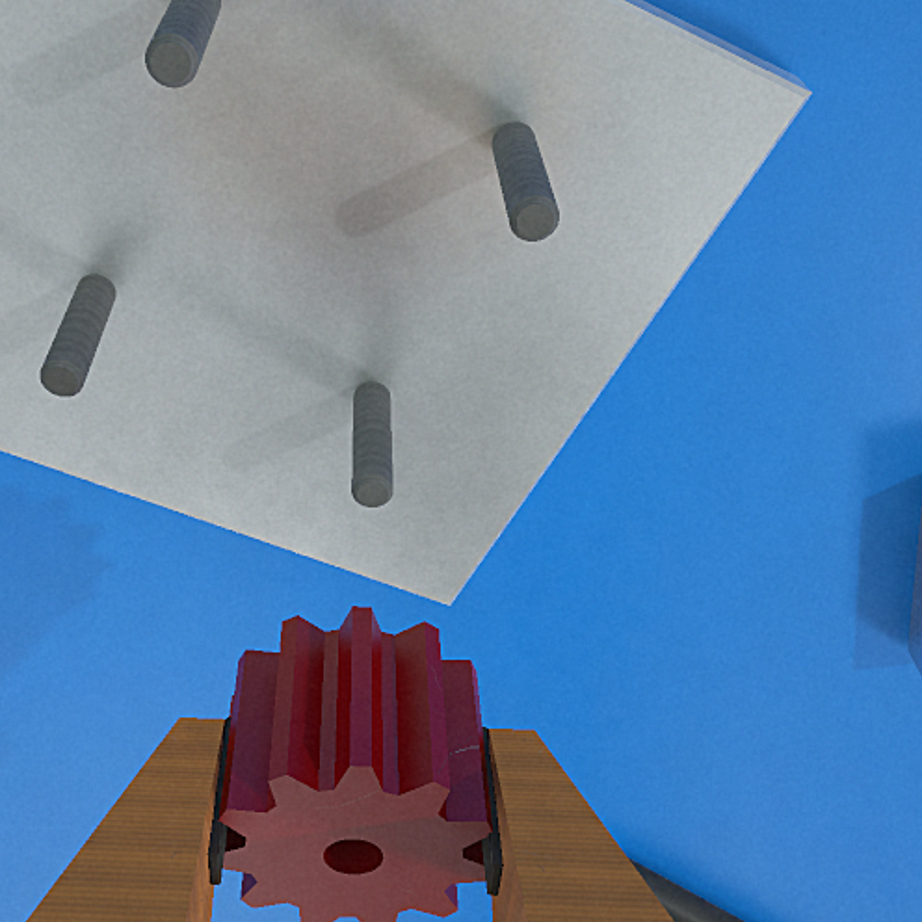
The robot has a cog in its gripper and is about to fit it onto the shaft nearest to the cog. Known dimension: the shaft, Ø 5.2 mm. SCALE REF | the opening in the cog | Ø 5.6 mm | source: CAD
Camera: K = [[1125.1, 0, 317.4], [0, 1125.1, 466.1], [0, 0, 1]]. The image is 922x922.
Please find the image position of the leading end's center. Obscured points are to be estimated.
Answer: [355, 695]

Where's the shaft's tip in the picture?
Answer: [372, 494]

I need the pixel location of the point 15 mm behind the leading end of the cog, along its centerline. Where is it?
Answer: [353, 816]

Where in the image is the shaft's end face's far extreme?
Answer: [372, 506]

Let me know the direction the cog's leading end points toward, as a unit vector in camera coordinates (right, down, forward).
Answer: [0.04, -0.60, 0.80]

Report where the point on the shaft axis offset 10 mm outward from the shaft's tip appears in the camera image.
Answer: [372, 548]

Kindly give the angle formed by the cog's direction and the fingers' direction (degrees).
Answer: 3°

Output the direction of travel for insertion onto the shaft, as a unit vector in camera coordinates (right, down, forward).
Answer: [0.04, -0.60, 0.80]

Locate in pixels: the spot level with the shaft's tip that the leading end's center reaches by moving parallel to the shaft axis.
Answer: [357, 520]

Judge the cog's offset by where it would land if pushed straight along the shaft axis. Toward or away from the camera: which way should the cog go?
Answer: Toward the camera

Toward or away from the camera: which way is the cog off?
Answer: Away from the camera
